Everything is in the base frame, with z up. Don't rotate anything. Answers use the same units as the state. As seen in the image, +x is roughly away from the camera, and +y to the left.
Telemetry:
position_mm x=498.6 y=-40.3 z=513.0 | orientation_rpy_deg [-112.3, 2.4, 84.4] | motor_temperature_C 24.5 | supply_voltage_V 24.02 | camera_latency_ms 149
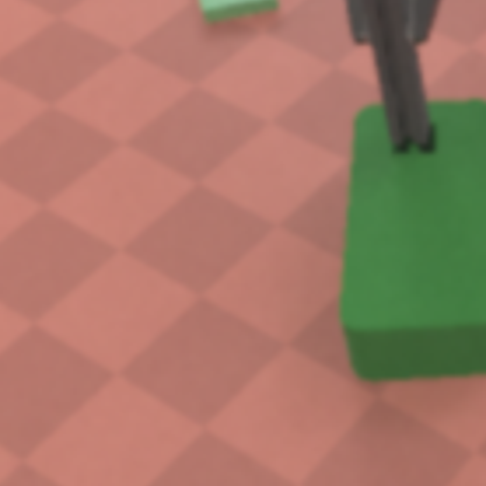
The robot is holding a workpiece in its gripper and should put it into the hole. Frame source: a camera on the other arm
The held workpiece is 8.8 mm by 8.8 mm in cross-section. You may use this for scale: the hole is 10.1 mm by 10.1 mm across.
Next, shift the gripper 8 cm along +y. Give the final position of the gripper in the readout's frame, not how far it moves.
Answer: x=498.6 y=39.7 z=513.0
